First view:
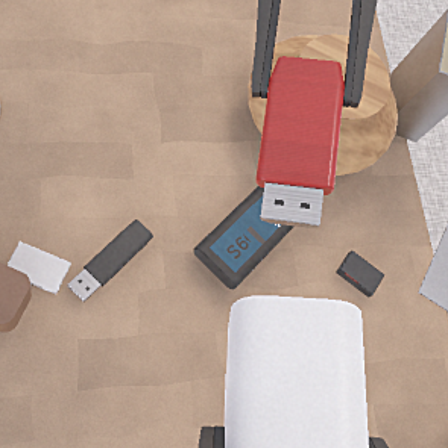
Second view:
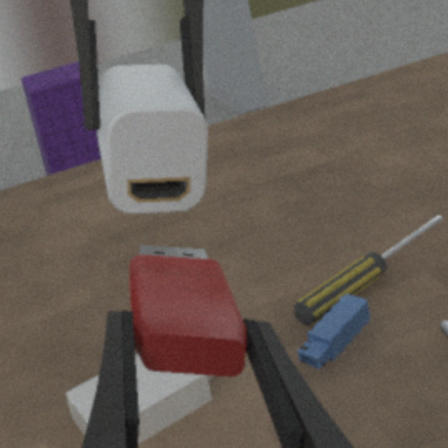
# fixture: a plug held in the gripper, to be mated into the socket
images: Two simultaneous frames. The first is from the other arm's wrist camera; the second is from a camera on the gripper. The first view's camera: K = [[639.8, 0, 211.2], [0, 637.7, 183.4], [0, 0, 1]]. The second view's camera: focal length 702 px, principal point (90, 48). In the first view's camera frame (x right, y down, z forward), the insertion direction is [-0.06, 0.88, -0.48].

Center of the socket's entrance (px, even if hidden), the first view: (284, 329)
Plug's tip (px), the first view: (289, 223)
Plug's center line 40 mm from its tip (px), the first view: (307, 72)
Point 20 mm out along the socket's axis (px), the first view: (285, 244)
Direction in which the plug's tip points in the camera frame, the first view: [-0.15, 0.95, -0.27]
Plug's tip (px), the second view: (171, 256)
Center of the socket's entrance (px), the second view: (158, 190)
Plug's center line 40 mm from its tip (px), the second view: (191, 347)
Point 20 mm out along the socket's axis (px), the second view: (172, 232)
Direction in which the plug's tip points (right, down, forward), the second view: [0.03, -0.07, 1.00]
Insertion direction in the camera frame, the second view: [-0.06, -0.28, 0.96]
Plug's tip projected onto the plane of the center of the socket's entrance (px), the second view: (153, 198)
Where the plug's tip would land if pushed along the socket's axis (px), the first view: (289, 332)
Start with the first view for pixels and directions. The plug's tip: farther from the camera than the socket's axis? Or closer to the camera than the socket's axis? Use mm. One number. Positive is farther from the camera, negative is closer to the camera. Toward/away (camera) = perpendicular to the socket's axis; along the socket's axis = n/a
2
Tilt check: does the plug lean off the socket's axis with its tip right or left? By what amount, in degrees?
Left, 6.5°
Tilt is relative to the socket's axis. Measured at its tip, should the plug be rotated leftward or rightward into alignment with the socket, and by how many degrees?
Rightward, 6.5°
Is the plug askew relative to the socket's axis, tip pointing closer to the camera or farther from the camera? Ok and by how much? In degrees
Farther, 11.8°
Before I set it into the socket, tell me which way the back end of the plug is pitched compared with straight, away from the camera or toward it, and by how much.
Toward the camera by 11.8°
